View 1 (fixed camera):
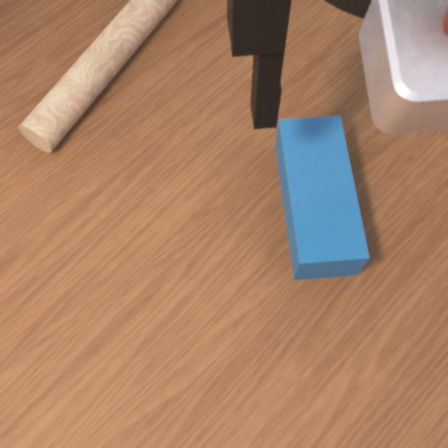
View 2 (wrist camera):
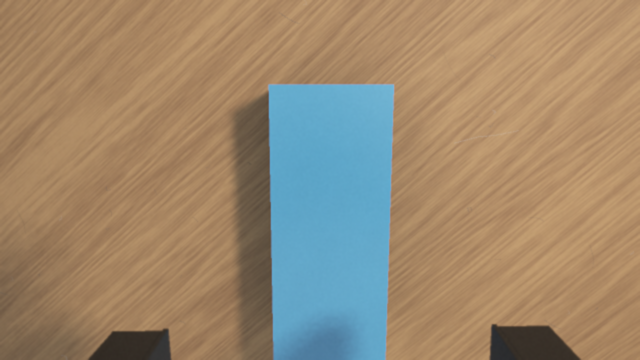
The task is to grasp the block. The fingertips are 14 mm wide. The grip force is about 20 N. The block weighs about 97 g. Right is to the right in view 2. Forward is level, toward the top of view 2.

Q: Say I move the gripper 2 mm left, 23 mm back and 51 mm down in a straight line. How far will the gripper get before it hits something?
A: All the way
